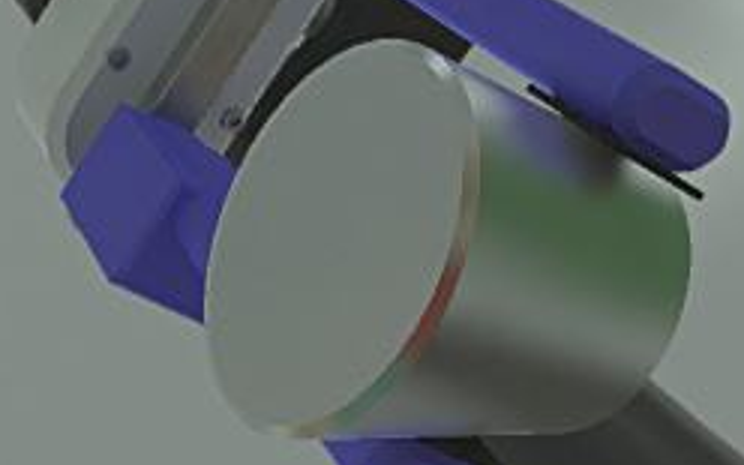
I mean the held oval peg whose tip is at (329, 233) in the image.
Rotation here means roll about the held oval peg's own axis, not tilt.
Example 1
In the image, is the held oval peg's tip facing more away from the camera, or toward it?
toward
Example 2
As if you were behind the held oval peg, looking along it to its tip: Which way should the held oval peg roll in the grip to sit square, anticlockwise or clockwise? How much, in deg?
anticlockwise, 9.2°
